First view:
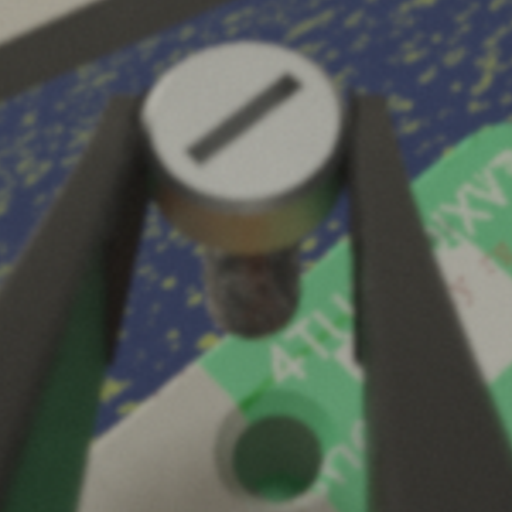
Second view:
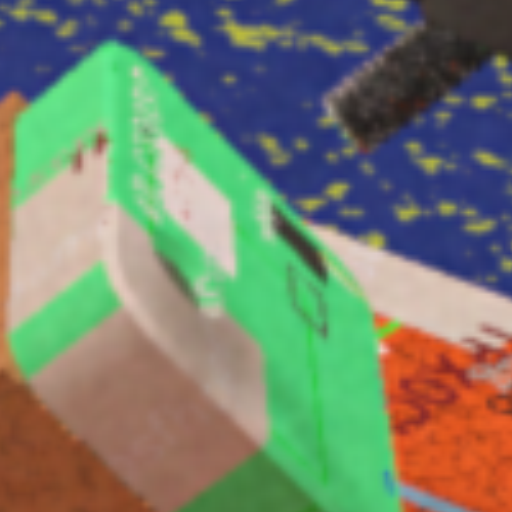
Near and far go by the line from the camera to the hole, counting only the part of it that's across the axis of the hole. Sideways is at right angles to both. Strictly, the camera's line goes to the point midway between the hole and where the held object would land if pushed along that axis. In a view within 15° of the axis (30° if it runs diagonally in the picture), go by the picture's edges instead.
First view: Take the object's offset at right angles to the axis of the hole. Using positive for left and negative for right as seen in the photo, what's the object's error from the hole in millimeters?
+1.8 mm
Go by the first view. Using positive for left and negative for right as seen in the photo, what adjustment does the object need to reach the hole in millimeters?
-1.8 mm
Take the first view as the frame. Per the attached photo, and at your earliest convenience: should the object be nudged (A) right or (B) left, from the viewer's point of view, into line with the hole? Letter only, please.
A
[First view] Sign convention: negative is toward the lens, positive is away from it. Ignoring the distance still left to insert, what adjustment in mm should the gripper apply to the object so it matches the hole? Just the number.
-1.7
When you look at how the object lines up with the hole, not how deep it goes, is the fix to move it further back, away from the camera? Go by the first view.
No
